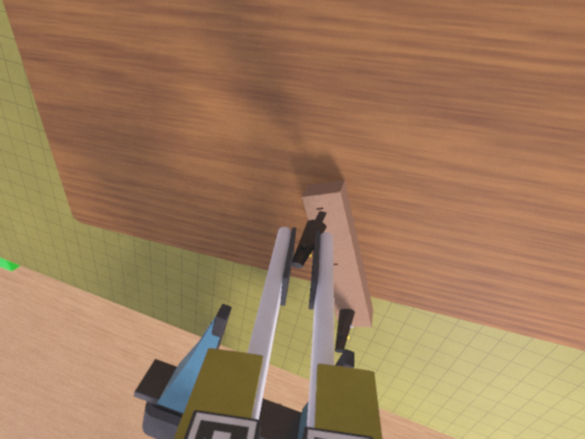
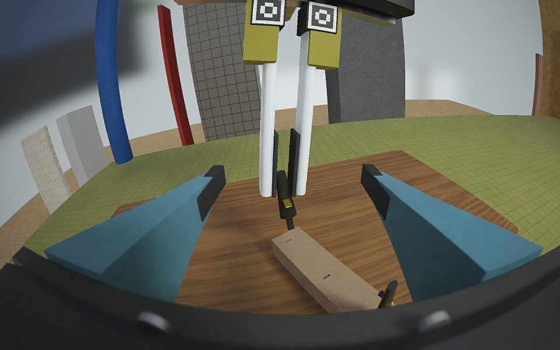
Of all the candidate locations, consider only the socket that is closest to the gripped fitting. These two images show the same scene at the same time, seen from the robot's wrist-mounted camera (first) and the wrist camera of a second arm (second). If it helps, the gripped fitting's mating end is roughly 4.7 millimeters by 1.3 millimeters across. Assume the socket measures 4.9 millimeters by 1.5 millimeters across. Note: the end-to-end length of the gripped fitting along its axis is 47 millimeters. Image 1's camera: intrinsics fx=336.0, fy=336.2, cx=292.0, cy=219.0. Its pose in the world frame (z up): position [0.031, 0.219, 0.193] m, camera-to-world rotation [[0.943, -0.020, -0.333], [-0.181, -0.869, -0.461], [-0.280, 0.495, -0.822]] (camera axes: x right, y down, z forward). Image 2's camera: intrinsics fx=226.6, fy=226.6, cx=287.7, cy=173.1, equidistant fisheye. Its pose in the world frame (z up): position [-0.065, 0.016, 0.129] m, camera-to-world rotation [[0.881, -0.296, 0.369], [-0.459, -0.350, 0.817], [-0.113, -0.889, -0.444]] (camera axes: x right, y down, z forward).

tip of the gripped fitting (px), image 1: (323, 212)
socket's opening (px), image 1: (319, 208)
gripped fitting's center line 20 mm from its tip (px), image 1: (313, 232)
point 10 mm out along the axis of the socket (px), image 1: (316, 216)
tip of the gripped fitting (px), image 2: (291, 229)
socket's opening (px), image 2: (288, 240)
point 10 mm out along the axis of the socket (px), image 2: (287, 230)
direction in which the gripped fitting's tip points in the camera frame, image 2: [0.15, 0.85, 0.51]
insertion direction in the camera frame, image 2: [0.11, 0.89, 0.44]
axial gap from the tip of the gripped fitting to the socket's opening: 8.0 mm
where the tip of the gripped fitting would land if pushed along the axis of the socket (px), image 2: (292, 237)
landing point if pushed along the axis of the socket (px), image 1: (325, 205)
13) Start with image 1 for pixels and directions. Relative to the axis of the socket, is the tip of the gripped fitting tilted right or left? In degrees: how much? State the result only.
1.8° right
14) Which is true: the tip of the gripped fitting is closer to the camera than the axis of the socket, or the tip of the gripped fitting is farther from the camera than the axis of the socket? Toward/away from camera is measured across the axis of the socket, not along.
closer
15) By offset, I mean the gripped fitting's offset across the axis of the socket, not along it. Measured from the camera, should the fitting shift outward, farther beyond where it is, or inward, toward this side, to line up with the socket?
Outward
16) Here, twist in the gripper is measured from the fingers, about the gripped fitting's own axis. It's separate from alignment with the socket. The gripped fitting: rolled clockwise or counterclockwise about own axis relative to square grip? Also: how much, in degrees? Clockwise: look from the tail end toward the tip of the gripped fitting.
Unclear from this view: probably between 26.0° clockwise and 9.0° counterclockwise. I'd look again from closer, or from another side.
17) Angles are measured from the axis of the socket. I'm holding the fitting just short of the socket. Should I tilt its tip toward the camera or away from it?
Away from the camera.
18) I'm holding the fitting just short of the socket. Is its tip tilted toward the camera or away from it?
Toward the camera.
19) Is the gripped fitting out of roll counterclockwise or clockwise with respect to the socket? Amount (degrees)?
Can't tell exactly from this view: probably between 41.0° clockwise and 6.0° clockwise. I'd look again from closer, or from another side.
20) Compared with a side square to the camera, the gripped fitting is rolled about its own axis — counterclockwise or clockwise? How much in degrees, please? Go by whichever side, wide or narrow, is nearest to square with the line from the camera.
Can't tell exactly from this view: somewhere between 10.0° counterclockwise and 46.0° counterclockwise. A closer look or another angle would help.
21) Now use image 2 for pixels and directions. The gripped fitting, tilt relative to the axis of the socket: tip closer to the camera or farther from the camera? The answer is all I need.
farther
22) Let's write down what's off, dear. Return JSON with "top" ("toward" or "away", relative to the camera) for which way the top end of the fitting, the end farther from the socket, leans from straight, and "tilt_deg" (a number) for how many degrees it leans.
{"top": "toward", "tilt_deg": 4.6}
